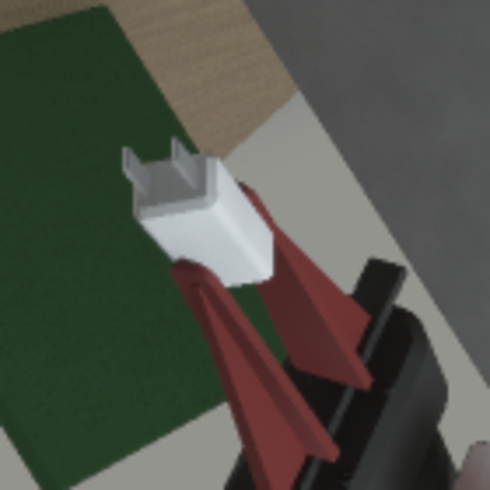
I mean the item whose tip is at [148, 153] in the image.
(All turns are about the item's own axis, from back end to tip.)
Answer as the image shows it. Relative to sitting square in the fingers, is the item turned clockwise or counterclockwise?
counterclockwise
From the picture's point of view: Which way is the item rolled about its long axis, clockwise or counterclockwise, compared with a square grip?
counterclockwise
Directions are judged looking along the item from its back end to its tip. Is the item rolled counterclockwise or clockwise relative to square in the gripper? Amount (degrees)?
clockwise, 25°
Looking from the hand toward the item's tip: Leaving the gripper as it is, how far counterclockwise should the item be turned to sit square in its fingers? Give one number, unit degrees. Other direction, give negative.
25
